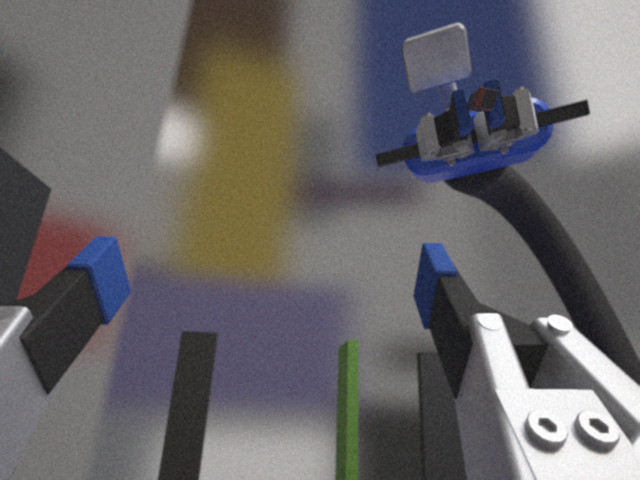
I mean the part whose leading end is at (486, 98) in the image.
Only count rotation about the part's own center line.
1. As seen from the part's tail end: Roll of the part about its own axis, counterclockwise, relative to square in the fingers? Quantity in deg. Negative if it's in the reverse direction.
27
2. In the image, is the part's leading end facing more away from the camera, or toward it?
toward
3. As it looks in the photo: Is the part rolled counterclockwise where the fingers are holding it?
no
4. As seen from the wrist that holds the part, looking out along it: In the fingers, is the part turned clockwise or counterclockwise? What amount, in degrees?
counterclockwise, 27 degrees
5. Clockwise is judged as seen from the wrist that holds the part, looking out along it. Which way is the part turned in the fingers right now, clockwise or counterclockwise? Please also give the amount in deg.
counterclockwise, 27 degrees
